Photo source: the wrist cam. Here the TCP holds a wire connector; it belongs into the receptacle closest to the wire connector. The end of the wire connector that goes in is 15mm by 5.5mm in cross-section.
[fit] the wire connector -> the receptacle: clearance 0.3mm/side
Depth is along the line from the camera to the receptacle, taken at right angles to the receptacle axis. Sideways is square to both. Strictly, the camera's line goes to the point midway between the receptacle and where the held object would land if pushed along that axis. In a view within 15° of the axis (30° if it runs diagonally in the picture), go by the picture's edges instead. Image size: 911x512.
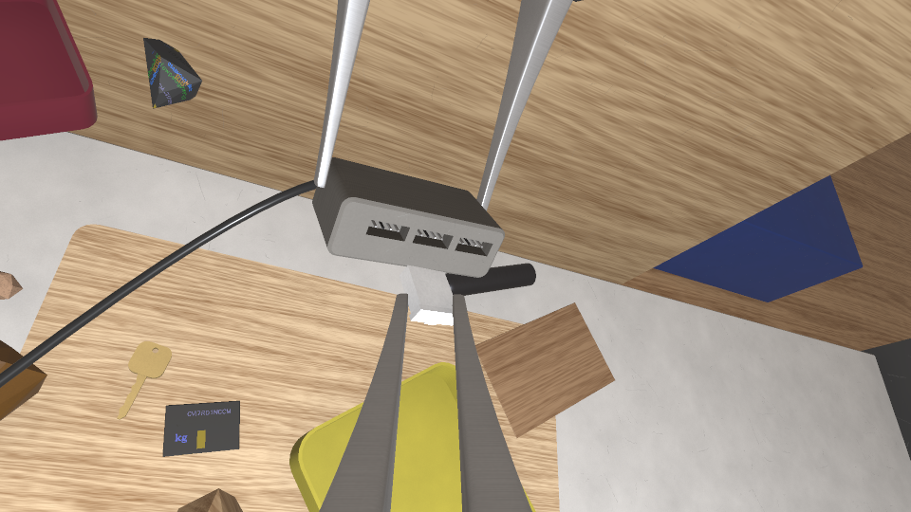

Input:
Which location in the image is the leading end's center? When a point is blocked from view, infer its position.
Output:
(422, 273)

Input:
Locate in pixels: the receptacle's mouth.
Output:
(388, 230)

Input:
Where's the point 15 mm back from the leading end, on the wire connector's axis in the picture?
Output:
(434, 309)

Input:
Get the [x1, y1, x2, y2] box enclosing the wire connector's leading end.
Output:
[399, 264, 444, 281]

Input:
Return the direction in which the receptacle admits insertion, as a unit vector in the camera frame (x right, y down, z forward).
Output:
[-0.36, -0.52, 0.77]

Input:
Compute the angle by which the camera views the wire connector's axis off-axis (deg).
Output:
54°

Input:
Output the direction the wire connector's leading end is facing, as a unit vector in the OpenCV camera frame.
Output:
[-0.30, -0.75, 0.59]

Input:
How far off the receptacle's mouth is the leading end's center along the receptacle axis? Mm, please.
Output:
27 mm

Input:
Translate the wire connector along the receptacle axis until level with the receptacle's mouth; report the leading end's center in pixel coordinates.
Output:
(399, 233)

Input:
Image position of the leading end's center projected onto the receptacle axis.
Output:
(409, 271)

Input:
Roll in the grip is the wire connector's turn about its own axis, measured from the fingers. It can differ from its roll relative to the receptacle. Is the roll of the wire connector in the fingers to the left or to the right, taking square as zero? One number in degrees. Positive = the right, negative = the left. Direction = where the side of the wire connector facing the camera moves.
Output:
+33

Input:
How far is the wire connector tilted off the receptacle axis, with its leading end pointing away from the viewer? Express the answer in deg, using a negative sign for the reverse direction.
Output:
-15

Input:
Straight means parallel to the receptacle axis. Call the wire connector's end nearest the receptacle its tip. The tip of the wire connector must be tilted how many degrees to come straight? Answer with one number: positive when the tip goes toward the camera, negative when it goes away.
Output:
-15°

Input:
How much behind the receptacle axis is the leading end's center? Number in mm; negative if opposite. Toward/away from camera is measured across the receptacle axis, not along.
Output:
+3

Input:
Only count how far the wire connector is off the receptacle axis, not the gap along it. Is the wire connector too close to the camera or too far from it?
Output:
Too far

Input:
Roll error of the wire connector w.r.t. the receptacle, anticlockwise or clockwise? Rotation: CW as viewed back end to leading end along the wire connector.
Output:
clockwise

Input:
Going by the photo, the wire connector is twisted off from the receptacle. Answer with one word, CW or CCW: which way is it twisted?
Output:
CW
